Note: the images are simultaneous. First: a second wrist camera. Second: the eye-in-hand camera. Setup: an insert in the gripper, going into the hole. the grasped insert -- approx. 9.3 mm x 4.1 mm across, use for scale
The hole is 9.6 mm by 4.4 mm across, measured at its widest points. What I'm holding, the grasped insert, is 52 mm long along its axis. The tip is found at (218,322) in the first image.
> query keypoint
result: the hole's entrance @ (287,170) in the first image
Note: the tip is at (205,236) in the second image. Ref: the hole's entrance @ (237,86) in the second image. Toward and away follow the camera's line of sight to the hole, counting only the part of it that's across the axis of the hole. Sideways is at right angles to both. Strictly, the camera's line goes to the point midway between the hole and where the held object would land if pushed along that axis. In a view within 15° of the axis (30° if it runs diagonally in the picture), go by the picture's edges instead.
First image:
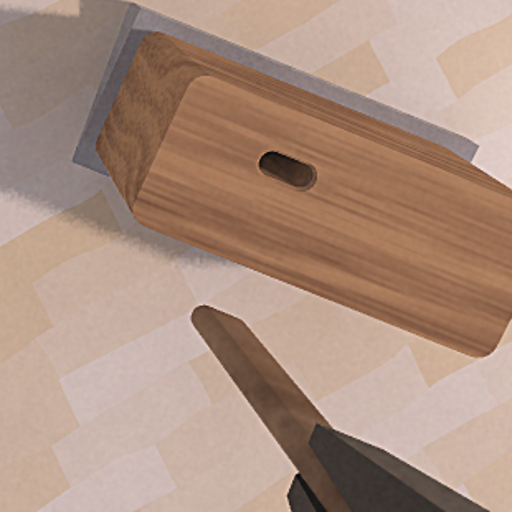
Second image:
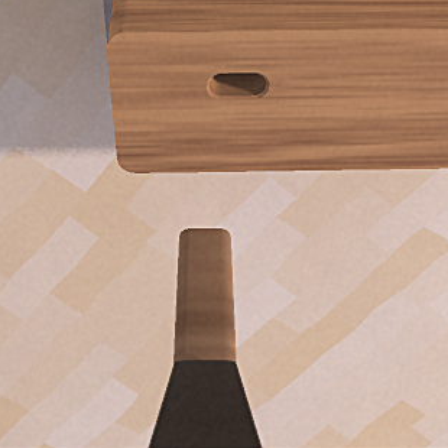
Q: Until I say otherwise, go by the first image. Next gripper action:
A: Swing the insert's back end 4° left and 4° farther from the camera, pivoting on its tip. Move the insert 24.2 mm right and 6.8 mm closer to the camera. Then push it straight in.
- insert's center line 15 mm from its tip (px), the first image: (260,376)
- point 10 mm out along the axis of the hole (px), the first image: (316,198)
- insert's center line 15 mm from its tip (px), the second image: (205,292)
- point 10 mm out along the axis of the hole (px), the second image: (241,120)
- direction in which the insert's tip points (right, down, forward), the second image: [0.00, -0.60, 0.80]
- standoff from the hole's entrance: 10.2 mm
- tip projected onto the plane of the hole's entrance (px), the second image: (203,199)
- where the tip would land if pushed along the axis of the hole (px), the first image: (195,286)
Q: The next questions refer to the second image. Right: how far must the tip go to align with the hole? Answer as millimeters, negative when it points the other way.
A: 7.4
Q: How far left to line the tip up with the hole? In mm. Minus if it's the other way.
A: -7.4
